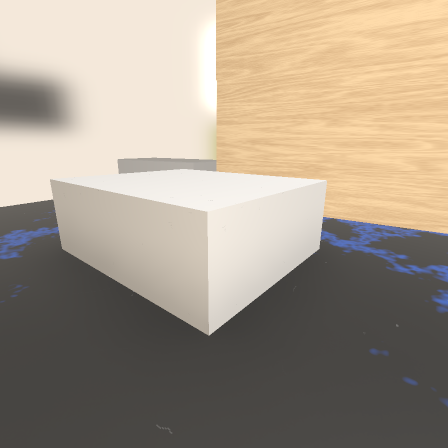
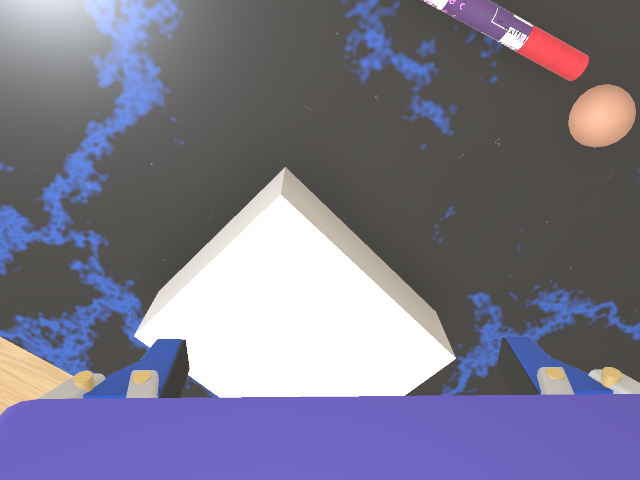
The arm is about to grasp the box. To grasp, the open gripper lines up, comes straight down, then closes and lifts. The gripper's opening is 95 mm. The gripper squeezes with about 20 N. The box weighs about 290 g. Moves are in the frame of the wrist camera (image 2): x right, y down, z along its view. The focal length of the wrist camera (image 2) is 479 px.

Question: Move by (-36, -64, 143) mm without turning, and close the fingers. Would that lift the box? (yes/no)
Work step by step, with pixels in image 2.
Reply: Open fingertips: (193, 191) and (351, 191)
Their height above the table: 32 mm
Way in: clear.
The fingers overlap it by 24 mm from their tips.
They meet a corner or a slope.
That's too steep for friction to hold.
Answer: no
